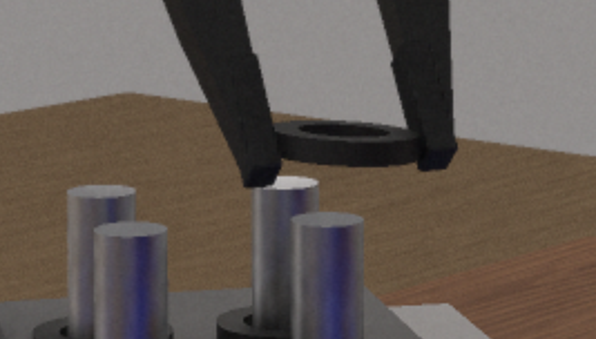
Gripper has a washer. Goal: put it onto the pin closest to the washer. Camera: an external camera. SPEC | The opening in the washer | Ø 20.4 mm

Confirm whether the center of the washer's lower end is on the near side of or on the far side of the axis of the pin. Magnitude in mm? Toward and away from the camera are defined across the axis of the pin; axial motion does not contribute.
Hard to tell from this view: somewhere between 8.0 mm to the near side and 2.0 mm to the far side. I'd look again from closer, or from another side.
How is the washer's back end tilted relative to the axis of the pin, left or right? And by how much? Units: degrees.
Right, 3°
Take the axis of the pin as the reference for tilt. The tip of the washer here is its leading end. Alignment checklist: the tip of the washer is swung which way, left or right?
left
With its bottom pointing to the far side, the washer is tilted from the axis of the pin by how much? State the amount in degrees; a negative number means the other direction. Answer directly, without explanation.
-2
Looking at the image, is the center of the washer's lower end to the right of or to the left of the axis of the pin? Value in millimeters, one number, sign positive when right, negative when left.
+3.4
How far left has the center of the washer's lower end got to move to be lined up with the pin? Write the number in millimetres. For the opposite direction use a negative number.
+3.4
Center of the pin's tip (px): (327, 219)
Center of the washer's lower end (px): (342, 155)
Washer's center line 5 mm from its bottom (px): (343, 132)
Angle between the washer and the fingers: 37°
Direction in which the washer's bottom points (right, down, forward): [-0.05, 1.00, 0.03]
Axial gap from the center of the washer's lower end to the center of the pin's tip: 15.0 mm
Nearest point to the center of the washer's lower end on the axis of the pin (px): (326, 152)
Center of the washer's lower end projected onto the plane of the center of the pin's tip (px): (342, 223)
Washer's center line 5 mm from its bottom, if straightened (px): (342, 132)
